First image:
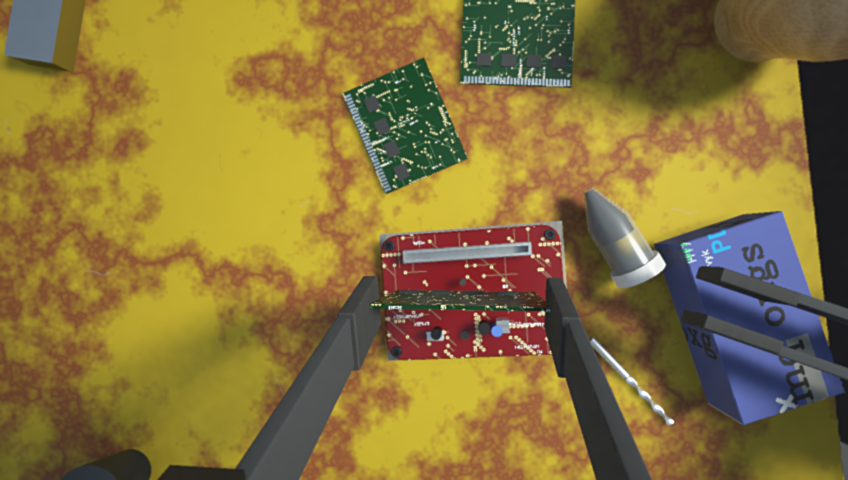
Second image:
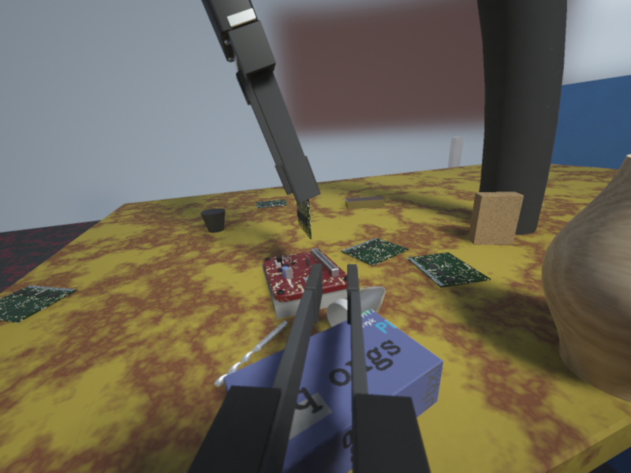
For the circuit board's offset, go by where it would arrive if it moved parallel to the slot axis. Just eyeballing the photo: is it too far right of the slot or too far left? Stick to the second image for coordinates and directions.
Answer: It's too far left.
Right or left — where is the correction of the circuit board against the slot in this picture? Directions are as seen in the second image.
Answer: Right
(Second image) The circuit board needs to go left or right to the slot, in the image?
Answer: Right
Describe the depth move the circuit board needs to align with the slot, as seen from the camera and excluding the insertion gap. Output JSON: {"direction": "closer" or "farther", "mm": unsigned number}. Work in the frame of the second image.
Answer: {"direction": "farther", "mm": 3.8}
